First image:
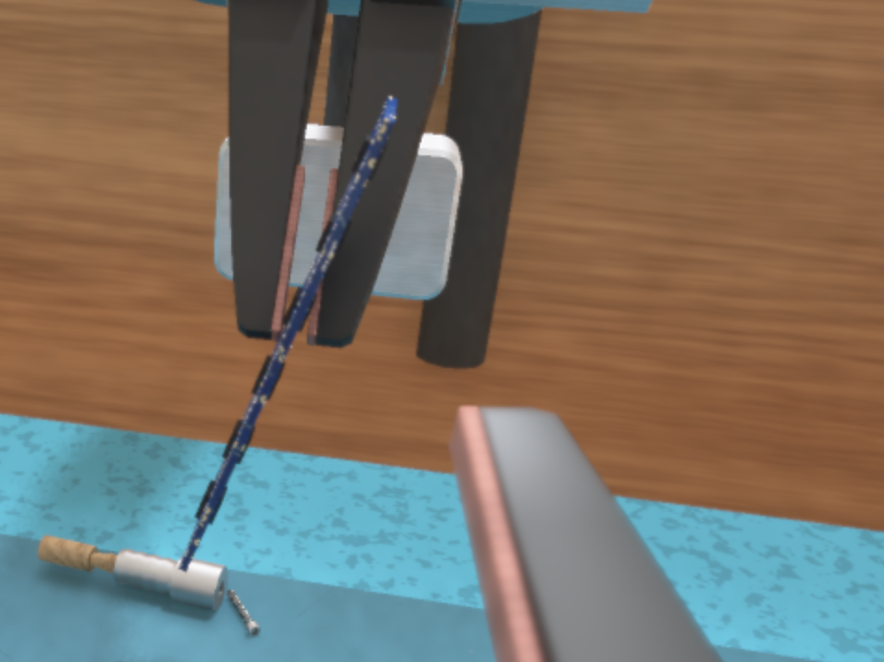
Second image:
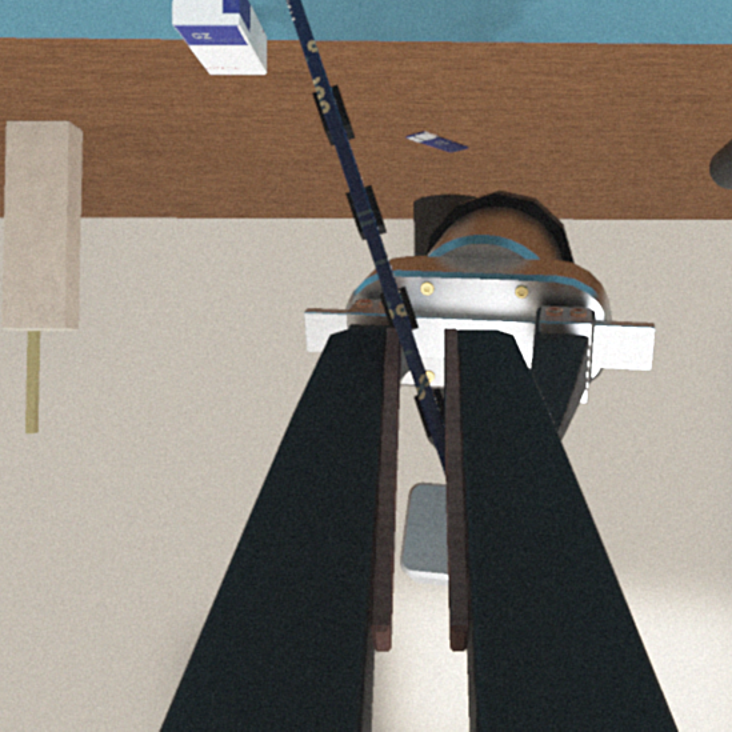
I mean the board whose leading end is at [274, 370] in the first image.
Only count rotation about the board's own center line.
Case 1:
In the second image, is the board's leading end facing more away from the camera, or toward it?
Away
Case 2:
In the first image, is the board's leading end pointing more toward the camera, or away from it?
Toward
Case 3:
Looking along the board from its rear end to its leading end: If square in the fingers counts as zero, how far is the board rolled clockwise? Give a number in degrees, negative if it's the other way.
-19
